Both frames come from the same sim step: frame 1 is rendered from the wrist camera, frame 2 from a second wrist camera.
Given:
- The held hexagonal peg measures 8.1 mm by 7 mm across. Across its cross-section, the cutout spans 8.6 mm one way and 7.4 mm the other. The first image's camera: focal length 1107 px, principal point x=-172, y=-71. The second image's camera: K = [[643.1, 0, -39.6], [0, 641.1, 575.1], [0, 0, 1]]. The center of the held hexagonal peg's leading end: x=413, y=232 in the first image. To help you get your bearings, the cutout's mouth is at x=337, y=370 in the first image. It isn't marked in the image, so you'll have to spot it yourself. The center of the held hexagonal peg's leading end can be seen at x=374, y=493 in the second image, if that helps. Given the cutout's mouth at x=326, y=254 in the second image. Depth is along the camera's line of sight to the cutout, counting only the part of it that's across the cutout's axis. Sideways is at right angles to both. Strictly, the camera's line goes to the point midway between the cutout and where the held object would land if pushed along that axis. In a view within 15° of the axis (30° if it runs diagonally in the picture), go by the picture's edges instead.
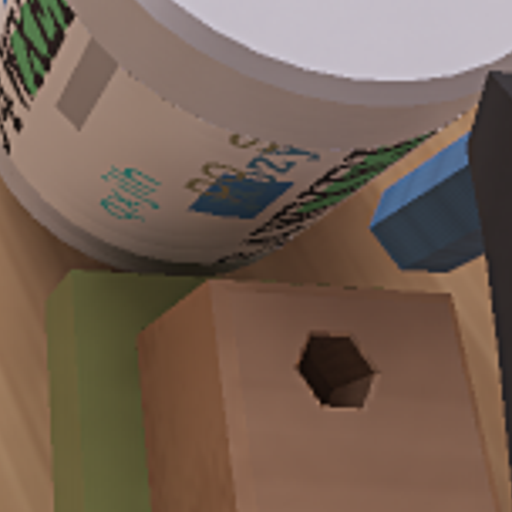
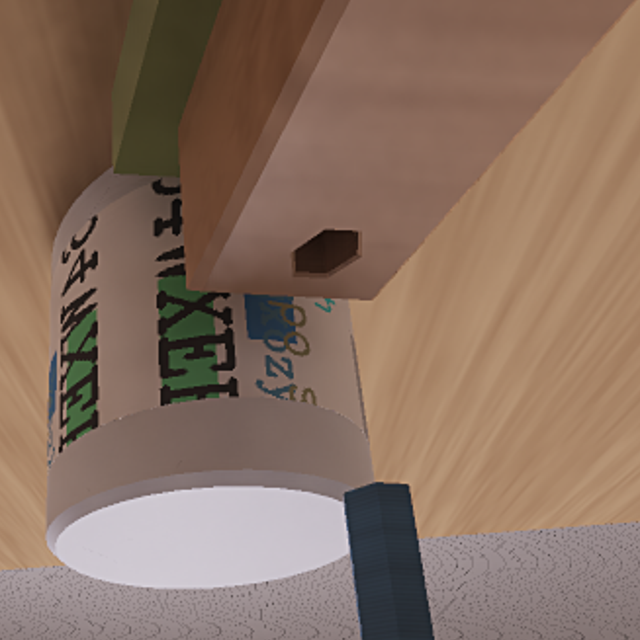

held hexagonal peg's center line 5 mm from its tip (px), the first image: x=442, y=215
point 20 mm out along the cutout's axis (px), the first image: x=426, y=333
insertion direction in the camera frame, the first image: [-0.02, 0.52, 0.86]
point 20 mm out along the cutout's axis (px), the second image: x=343, y=382
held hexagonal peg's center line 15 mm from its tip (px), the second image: x=391, y=606
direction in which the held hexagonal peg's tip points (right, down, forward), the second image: [0.06, -0.95, 0.30]
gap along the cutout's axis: 32 mm
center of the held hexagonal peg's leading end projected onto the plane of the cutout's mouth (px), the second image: x=344, y=287
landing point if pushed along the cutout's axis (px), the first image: x=276, y=313
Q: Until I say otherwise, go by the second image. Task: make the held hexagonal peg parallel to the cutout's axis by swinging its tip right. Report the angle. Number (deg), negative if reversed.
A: 0.0
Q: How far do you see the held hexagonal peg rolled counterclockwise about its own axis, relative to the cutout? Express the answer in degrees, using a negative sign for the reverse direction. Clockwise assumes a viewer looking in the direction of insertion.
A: 0.0
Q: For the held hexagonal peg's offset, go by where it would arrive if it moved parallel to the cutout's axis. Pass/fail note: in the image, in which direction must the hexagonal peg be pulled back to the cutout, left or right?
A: Left
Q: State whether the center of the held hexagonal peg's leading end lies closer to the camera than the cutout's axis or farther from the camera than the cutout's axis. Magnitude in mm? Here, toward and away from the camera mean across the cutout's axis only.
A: farther, 8 mm
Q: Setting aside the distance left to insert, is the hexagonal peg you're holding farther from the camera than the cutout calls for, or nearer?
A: Farther
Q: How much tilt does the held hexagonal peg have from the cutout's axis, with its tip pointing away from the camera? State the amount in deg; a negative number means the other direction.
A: 0.0
